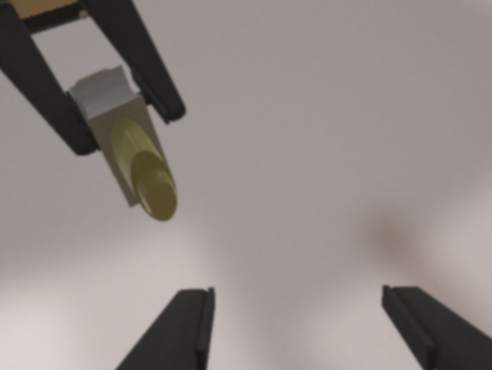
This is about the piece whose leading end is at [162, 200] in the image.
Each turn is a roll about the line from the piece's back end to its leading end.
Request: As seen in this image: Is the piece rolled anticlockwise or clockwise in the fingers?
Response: Anticlockwise

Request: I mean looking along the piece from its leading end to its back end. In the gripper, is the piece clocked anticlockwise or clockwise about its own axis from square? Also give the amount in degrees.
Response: 6.2 deg anticlockwise

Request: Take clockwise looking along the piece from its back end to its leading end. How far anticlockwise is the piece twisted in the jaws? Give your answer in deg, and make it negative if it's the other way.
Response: -6.2

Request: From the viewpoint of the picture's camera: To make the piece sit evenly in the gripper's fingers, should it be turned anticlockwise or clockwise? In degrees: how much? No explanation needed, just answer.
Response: 6.2 deg clockwise
